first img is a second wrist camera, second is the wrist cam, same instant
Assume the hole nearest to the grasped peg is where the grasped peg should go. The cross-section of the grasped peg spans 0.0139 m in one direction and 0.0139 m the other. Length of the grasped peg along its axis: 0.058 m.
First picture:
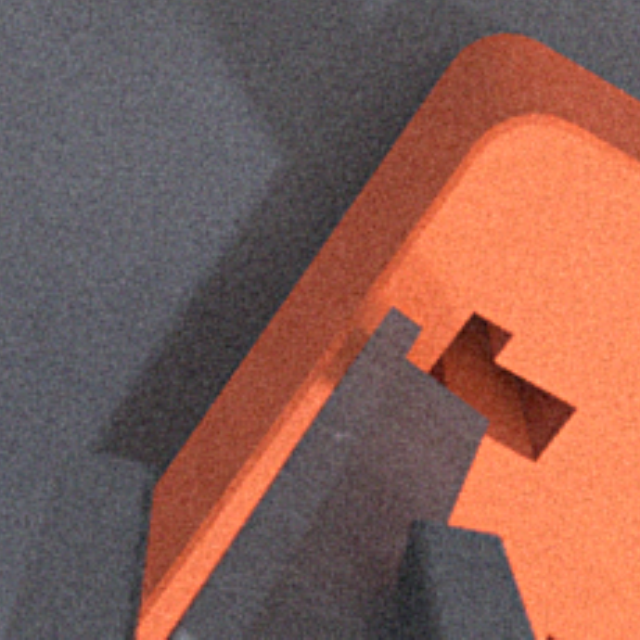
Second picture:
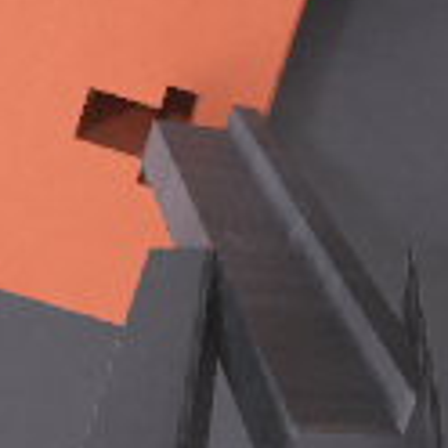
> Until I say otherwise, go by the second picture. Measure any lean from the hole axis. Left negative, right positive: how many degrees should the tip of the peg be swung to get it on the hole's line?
19°
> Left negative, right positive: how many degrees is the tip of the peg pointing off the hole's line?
-19°
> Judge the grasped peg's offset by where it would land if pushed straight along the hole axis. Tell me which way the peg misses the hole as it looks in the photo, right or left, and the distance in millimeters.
Right, 9 millimeters
